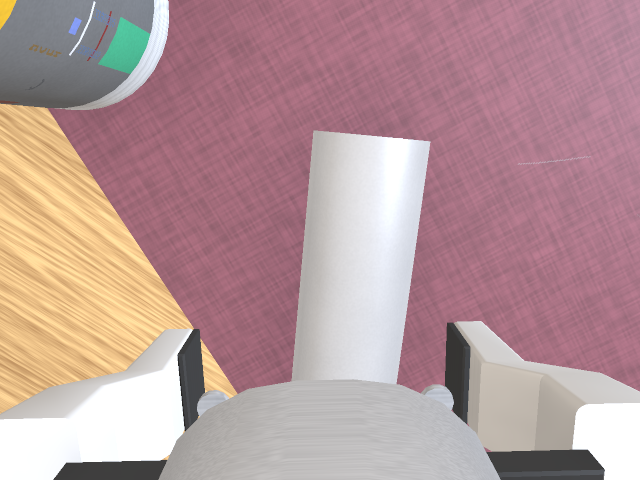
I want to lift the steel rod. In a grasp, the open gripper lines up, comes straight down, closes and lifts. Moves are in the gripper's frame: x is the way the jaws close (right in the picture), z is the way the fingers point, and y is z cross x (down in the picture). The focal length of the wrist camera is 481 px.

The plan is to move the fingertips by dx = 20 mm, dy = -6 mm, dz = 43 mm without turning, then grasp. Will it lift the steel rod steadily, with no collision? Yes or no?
Yes

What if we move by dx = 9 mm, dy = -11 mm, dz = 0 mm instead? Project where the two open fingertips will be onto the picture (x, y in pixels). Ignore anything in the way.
[234, 325] and [481, 319]

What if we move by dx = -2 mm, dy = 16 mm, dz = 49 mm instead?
[232, 341] and [404, 337]

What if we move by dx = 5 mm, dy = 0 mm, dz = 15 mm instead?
[232, 339] and [449, 334]

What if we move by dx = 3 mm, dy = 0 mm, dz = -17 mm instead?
[199, 399] and [478, 392]
